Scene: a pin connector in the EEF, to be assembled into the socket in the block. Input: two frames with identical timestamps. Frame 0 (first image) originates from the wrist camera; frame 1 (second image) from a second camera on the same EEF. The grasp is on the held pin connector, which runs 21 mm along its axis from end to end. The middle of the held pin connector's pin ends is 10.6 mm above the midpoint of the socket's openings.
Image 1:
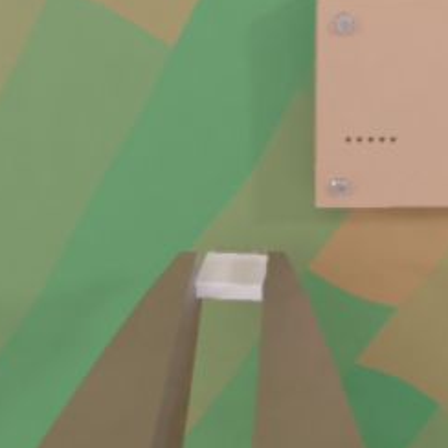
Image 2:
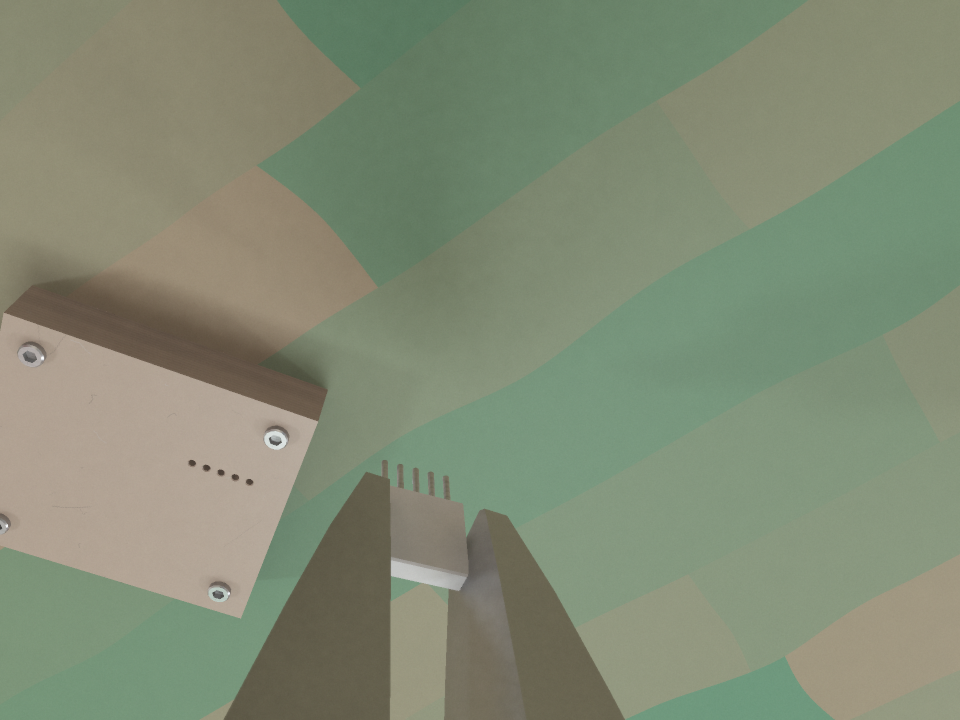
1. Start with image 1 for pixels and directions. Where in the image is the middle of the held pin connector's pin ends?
(244, 247)
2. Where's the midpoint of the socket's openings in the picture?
(370, 140)
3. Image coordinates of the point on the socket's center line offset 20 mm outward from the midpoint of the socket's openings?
(380, 175)
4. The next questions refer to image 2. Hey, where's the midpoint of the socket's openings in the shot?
(220, 473)
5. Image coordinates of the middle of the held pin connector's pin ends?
(415, 470)
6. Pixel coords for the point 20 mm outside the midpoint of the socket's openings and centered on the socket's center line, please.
(186, 550)
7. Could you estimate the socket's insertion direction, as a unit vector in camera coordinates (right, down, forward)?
[0.02, -0.49, 0.87]
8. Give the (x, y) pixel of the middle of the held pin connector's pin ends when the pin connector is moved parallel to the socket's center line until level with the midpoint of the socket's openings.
(420, 432)
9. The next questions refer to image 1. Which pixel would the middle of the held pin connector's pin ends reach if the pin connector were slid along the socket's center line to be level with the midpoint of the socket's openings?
(245, 226)
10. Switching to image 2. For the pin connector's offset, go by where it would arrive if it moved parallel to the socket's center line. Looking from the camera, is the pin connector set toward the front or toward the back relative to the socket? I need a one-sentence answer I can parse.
It is set toward the front.
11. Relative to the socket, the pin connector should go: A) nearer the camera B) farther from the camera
B
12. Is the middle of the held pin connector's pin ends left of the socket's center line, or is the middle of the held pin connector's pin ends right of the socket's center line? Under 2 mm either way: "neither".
Right
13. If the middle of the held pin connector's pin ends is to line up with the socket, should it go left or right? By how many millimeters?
Left, 30.2 mm
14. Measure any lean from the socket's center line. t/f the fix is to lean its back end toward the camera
true
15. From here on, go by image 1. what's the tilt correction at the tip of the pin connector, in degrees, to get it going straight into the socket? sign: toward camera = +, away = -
+4°
